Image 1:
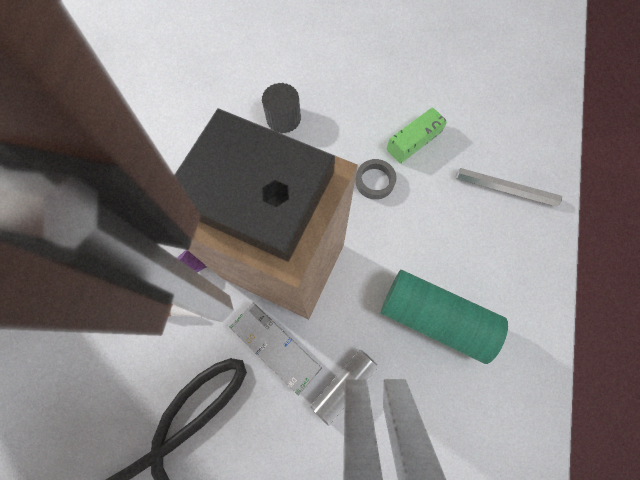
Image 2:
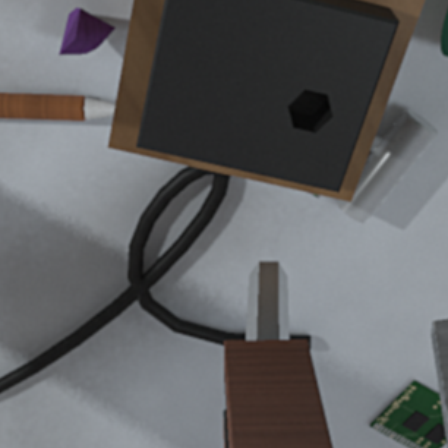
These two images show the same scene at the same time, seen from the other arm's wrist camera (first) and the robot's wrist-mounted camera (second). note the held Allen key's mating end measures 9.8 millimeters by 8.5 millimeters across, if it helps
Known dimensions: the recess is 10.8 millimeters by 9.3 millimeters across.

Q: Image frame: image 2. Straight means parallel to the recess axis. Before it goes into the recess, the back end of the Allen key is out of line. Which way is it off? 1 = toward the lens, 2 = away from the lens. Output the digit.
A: 1

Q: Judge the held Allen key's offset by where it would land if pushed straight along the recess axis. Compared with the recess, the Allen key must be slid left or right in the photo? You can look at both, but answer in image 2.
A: Right

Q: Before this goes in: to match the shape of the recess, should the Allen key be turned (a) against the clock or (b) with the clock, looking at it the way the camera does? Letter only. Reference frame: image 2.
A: b

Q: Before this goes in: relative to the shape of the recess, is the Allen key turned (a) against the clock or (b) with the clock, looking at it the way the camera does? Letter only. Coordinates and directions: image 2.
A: a

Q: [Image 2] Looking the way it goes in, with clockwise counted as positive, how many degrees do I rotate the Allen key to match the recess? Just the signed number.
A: +13.7

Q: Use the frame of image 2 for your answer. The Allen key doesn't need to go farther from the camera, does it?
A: No, it doesn't.

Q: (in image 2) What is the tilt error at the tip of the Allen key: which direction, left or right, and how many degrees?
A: Right, 2.5°

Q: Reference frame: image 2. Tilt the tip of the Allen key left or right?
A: Left

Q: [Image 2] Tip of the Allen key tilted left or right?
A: Right
